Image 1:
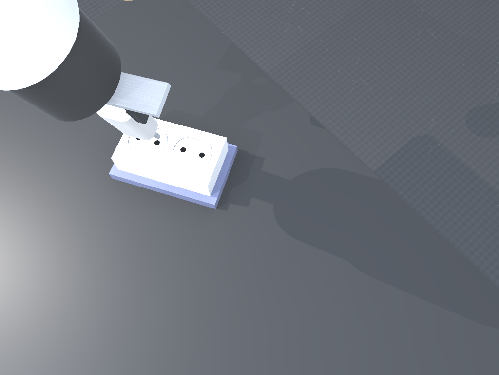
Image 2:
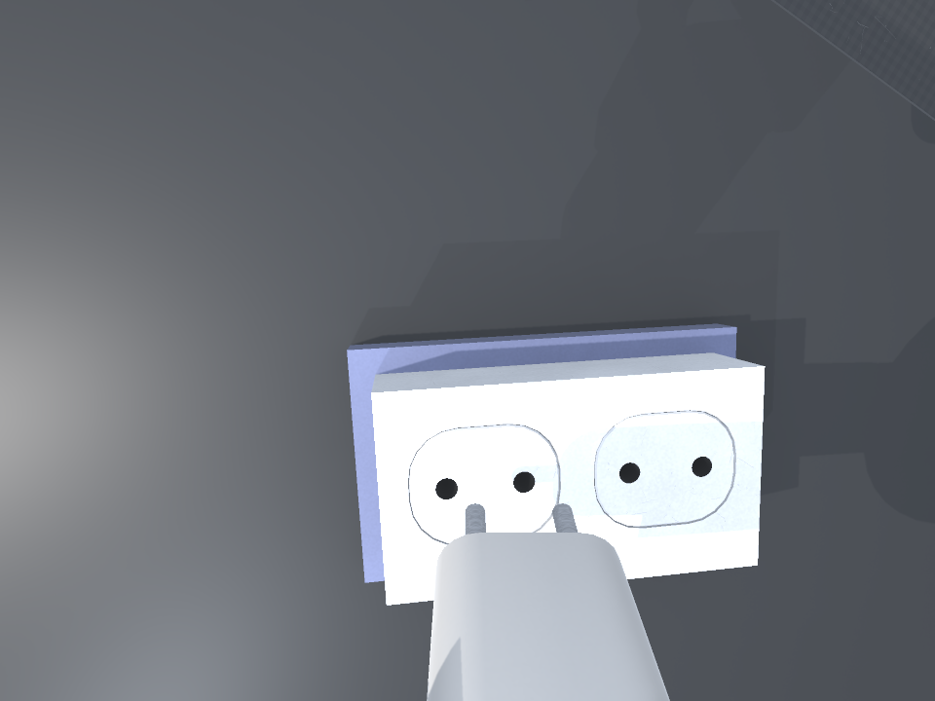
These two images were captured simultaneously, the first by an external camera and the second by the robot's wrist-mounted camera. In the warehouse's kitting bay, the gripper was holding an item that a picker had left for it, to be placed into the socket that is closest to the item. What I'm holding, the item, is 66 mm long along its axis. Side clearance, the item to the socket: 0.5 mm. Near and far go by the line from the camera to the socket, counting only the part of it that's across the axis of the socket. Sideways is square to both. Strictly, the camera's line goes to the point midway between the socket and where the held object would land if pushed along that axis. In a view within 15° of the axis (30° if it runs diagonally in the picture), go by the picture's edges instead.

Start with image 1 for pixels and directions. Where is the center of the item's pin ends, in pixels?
[149, 134]
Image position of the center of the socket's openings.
[147, 140]
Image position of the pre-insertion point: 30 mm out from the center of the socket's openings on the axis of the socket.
[140, 123]
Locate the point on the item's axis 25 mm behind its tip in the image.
[137, 124]
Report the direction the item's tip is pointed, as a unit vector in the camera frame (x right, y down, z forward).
[0.21, 0.23, 0.95]
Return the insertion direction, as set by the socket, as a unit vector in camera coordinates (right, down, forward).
[0.02, 0.41, 0.91]
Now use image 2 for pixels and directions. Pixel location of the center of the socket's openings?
[485, 485]
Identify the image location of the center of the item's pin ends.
[518, 510]
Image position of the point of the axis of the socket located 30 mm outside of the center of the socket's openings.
[509, 543]
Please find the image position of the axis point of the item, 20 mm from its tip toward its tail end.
[527, 576]
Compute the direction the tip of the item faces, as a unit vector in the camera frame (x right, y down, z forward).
[0.00, -0.37, 0.93]
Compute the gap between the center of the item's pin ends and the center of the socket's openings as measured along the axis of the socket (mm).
14.1 mm
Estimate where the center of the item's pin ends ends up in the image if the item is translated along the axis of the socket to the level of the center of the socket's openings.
[506, 486]
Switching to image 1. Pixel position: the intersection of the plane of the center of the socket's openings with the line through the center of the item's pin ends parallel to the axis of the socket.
[152, 142]
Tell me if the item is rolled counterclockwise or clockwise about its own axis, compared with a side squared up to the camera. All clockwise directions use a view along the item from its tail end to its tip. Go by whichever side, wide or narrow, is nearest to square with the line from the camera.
counterclockwise
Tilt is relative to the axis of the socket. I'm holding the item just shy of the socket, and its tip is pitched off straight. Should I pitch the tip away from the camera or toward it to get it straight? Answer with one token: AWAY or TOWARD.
TOWARD
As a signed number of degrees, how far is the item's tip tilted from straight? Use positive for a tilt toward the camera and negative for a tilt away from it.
-5°
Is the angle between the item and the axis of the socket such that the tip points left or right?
right
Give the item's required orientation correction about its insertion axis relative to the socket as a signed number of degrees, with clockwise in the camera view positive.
-2°
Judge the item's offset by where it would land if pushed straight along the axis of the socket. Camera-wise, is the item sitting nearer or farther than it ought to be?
nearer
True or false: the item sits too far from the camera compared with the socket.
False
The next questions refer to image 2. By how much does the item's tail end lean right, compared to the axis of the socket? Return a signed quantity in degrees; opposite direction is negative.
-11
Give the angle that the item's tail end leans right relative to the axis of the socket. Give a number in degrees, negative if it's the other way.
-11
